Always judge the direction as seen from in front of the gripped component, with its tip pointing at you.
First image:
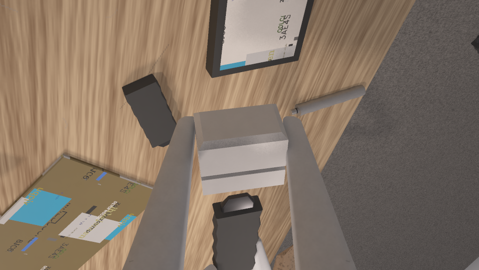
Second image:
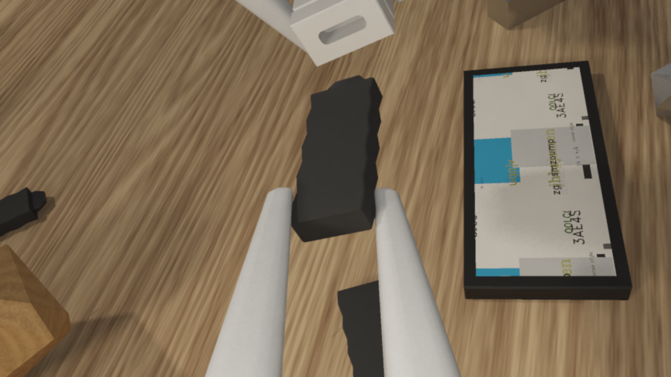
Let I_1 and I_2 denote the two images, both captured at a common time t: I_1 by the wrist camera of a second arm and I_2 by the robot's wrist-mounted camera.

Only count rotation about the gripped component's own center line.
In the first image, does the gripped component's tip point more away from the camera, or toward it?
Toward
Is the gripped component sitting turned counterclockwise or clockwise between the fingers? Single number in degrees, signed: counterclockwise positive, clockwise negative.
-23
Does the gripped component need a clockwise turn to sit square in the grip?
No
